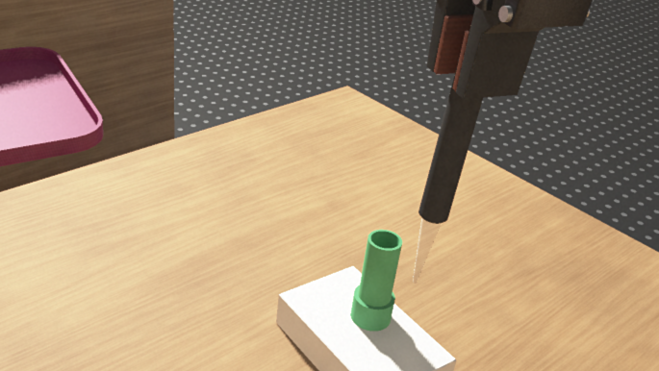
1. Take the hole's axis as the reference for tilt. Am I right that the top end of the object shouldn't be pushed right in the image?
Yes

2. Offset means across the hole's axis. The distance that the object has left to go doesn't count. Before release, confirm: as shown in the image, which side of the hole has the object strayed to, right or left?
Right

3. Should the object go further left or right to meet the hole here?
left

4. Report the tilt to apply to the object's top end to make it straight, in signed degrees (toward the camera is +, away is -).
+3.3°

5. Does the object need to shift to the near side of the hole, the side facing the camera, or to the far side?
far

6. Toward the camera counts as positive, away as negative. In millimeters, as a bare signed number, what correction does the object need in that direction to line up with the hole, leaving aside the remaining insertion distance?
-27.8
